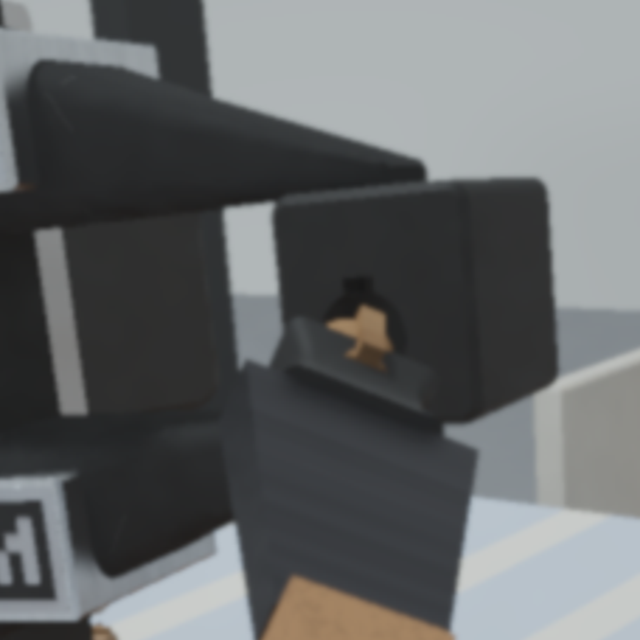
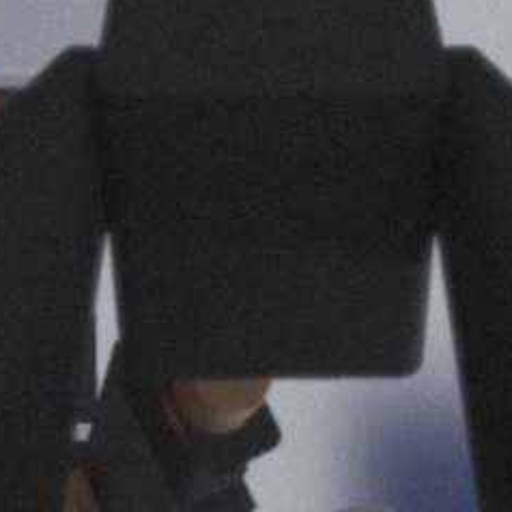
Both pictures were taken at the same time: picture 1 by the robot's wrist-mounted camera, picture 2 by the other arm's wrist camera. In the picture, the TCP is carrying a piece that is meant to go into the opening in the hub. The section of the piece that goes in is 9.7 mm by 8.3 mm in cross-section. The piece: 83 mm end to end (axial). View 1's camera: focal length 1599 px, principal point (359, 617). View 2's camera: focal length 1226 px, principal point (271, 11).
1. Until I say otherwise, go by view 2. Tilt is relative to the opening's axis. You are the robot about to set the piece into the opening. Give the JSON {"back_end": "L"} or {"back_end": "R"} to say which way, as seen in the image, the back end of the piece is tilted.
{"back_end": "L"}
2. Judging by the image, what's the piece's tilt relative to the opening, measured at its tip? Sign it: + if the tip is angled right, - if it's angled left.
17.6°
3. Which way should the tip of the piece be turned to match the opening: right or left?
Left
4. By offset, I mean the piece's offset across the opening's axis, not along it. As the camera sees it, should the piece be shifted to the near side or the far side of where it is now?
the near side
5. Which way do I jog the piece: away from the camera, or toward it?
toward
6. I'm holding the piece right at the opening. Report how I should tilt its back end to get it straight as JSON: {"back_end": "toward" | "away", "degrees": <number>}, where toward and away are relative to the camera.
{"back_end": "toward", "degrees": 22.0}
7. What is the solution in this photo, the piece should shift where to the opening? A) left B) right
B
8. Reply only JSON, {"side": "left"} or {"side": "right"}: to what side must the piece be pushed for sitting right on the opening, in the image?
{"side": "right"}
